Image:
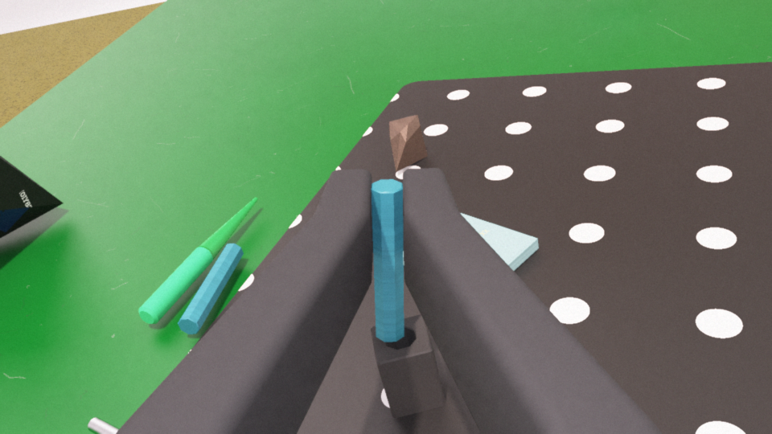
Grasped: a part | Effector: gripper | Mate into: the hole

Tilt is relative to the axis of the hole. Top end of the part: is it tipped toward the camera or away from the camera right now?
away
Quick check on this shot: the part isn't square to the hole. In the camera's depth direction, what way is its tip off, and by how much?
Toward the camera, 3°
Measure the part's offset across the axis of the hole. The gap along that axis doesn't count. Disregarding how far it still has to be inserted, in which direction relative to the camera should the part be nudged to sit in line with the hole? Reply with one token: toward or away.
toward
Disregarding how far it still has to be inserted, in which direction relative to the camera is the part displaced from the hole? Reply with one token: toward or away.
away
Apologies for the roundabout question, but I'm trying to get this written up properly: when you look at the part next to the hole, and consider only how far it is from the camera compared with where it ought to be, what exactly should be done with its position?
Move it closer to the camera
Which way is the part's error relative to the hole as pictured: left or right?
Left
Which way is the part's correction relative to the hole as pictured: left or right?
Right
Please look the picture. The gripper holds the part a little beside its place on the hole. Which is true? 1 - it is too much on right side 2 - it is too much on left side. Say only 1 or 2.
2
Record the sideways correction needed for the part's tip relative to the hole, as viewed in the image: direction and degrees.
Right, 11°
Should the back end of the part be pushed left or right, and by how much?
Left, 11°
